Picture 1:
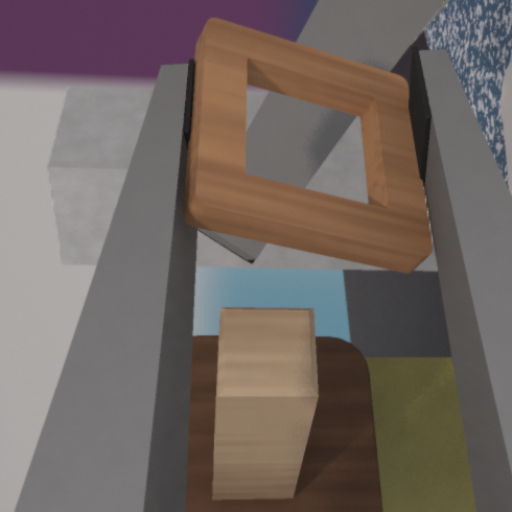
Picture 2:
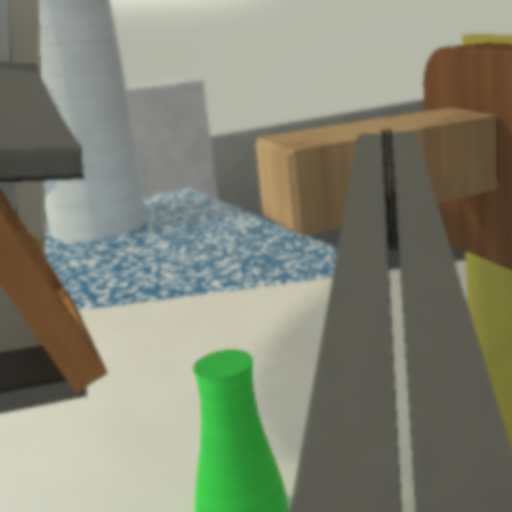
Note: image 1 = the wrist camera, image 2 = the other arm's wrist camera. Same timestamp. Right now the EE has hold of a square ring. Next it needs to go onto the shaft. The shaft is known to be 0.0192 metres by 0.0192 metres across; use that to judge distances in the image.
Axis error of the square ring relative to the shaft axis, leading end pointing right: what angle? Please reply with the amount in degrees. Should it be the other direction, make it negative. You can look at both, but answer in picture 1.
-19
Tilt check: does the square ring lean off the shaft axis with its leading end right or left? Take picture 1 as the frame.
Left
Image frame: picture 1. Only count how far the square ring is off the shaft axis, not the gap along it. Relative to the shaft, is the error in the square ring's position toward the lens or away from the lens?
Away from the lens
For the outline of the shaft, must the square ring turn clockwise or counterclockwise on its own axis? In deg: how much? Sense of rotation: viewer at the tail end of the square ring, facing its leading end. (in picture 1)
0°
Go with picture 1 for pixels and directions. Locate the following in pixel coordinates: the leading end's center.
[301, 152]
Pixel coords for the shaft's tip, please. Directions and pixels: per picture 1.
[268, 347]
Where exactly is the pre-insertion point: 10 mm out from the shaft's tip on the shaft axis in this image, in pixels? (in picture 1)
[271, 321]
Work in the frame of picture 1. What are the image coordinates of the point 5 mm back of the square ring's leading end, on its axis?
[314, 134]
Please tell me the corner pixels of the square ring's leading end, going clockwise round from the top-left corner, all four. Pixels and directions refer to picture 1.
[195, 38], [391, 97], [415, 276], [181, 225]
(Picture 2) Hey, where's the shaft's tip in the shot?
[274, 186]
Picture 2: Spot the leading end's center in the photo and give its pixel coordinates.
[39, 256]
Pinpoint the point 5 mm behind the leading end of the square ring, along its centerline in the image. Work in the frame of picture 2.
[11, 271]
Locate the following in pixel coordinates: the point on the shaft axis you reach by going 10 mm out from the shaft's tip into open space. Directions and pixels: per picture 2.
[232, 194]
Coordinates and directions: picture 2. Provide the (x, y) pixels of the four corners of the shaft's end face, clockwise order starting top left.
[255, 144], [287, 156], [294, 231], [263, 213]
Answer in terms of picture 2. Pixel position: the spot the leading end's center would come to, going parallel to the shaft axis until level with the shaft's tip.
[290, 202]
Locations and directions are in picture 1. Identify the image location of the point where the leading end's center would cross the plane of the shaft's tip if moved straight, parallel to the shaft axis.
[277, 312]
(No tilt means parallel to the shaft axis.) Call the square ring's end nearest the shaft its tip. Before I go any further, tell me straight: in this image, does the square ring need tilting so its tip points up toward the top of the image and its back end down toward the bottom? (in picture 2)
No
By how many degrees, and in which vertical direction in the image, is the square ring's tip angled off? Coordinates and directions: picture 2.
18° up
